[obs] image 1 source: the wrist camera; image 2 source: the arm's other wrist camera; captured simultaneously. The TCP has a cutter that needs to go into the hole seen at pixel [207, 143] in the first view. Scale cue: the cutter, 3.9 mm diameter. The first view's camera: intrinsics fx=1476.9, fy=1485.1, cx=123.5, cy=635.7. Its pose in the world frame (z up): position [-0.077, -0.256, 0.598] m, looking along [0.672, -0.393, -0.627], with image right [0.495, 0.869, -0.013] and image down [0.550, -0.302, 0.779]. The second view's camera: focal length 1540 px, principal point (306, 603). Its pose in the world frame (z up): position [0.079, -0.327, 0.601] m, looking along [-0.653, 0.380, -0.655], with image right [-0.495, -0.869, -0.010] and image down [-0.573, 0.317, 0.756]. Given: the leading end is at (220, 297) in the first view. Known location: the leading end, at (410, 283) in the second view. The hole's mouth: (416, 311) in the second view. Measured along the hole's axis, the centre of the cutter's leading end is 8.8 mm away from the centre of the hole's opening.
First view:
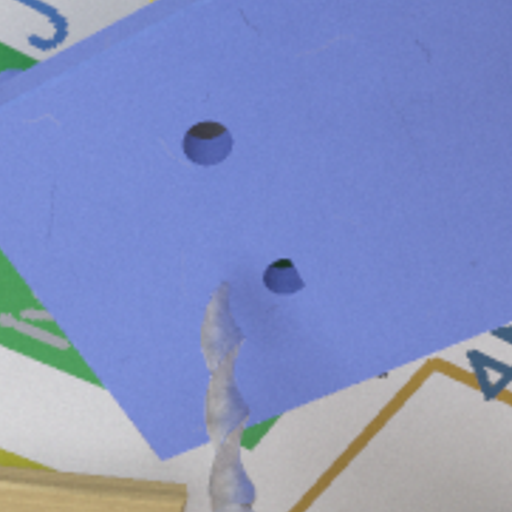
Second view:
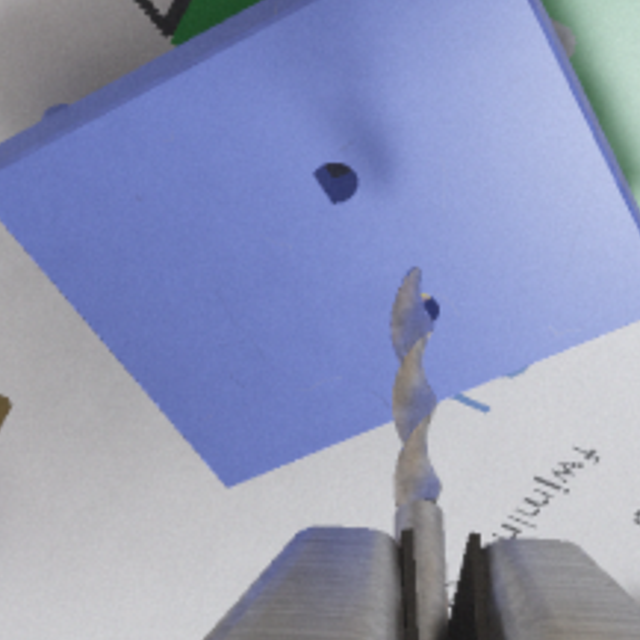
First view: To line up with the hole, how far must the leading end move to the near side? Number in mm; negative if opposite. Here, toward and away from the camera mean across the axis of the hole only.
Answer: 10.2
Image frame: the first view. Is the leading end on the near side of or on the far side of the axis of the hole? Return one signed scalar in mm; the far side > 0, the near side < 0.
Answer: 10.2
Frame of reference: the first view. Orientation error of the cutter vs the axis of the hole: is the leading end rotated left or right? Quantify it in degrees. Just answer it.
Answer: 0.7° left
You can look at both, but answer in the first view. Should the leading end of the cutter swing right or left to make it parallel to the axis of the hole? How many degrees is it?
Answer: 0.7° right
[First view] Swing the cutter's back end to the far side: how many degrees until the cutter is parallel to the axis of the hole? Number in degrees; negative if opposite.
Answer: 1.0
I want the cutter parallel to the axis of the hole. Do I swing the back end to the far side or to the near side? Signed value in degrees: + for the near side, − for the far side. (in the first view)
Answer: -1.0
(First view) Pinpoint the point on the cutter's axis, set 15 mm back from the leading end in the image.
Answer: (227, 407)
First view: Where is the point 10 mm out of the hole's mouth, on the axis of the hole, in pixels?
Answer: (210, 210)
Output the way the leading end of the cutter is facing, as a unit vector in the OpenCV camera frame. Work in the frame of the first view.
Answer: [0.00, -0.77, 0.64]
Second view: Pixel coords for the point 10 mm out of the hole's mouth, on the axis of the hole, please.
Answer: (420, 378)
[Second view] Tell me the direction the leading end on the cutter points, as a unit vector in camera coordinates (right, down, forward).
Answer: [0.02, -0.77, 0.64]
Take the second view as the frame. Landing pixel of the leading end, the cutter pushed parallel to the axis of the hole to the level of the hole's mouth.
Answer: (407, 224)
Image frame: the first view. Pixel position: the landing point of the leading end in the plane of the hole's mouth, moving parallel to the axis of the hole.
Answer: (217, 238)
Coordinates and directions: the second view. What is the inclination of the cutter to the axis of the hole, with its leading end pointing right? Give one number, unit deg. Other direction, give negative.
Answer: 0.7
